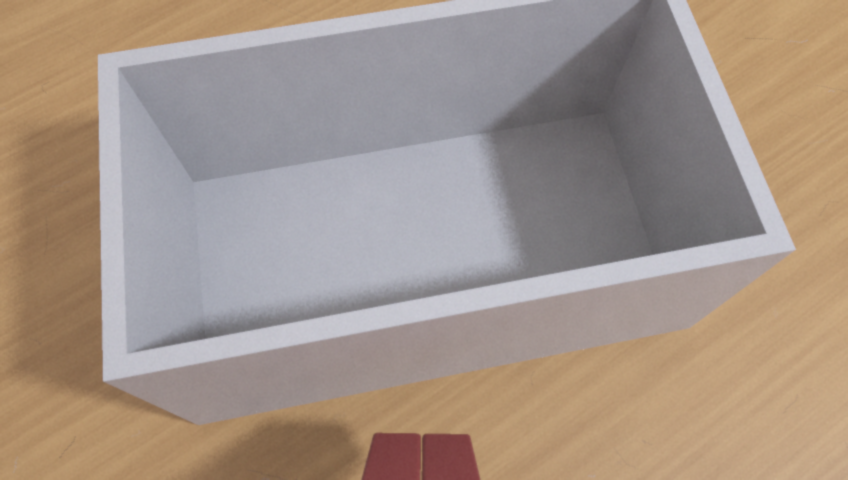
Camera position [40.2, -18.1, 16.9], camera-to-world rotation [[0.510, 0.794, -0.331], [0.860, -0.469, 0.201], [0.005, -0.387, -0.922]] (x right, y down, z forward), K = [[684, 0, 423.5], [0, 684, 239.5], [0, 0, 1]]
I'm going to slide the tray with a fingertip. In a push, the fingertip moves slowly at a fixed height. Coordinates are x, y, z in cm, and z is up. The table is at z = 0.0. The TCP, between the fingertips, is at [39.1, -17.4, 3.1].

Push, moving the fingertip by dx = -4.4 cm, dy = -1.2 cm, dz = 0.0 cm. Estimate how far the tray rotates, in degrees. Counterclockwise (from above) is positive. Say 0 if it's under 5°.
-18
